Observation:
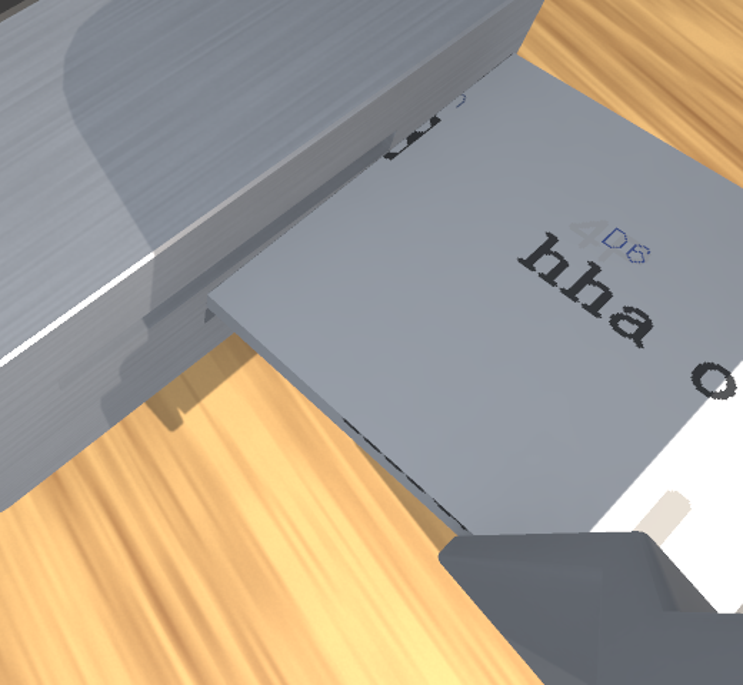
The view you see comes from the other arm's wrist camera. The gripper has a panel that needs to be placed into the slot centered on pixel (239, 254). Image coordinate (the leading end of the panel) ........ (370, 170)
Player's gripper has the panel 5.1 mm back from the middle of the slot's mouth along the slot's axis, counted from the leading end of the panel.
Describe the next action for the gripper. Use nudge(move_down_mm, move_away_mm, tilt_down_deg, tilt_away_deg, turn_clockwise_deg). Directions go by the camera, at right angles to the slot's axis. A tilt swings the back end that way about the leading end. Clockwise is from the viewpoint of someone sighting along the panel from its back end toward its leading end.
nudge(22.4, -5.2, 2, 1, 0)
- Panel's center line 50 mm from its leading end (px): (670, 387)
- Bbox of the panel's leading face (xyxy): [205, 52, 513, 305]
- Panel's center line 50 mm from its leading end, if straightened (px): (656, 399)
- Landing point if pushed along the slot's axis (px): (345, 150)
